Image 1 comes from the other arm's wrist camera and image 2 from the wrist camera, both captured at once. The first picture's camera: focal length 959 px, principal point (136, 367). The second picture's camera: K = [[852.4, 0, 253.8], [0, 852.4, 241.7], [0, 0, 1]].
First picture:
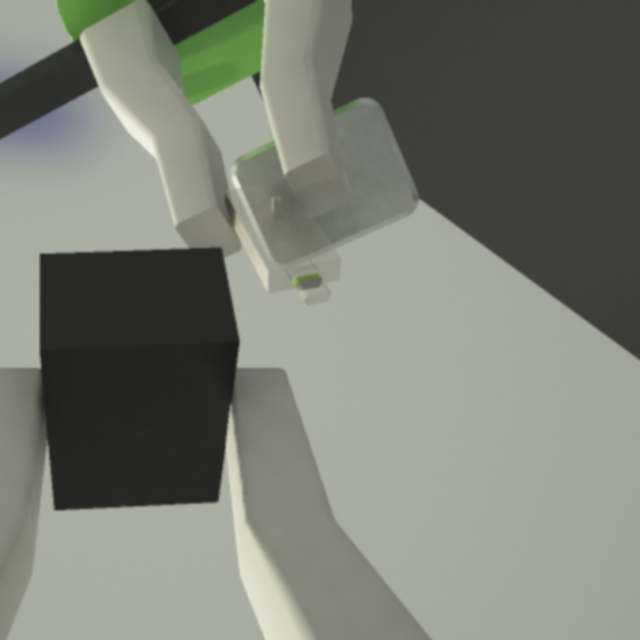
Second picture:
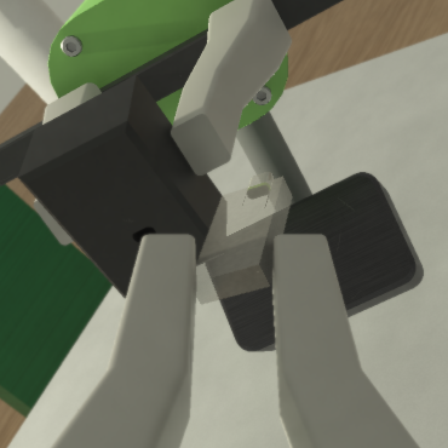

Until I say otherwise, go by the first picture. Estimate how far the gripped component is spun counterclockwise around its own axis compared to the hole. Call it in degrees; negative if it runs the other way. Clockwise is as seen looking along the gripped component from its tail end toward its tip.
-4.5

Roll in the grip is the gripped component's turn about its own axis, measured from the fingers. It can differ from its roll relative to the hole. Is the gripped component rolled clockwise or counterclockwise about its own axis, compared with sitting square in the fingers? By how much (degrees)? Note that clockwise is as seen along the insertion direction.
Counterclockwise, 24.9°

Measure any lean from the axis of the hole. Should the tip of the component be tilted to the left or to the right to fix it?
The tip should be tilted to the left.

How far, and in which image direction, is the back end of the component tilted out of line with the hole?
8.7° to the left

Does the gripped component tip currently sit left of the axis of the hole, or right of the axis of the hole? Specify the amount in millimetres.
Right, 22 mm

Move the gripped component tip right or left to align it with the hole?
Left

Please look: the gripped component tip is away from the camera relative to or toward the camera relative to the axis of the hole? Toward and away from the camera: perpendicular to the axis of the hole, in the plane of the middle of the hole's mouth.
Away

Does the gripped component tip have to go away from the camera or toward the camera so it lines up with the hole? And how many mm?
Toward, 7 mm

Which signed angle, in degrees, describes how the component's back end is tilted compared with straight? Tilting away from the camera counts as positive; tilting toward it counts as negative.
+7.3°

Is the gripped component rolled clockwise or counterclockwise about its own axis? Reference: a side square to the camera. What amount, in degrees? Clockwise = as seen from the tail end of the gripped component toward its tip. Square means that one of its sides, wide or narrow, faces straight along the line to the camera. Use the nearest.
Counterclockwise, 25.8°
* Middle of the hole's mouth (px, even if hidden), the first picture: (138, 311)
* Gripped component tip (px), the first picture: (317, 298)
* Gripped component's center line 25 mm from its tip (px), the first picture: (261, 203)
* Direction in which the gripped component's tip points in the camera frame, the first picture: [0.19, 0.62, -0.76]
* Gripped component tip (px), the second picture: (262, 178)
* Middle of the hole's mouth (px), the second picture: (144, 234)
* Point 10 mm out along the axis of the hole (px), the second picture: (139, 274)
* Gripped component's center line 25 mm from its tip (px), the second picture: (232, 273)
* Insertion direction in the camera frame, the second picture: [-0.02, -0.62, 0.78]
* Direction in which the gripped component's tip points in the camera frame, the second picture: [0.16, -0.55, 0.82]
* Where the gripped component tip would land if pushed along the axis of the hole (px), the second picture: (262, 166)
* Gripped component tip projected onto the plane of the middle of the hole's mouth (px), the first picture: (322, 315)

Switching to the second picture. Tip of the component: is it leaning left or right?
Right.

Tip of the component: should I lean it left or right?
Left.

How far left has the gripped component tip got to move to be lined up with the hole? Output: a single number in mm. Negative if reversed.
18

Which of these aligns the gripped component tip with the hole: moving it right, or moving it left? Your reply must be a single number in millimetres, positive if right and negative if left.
-18
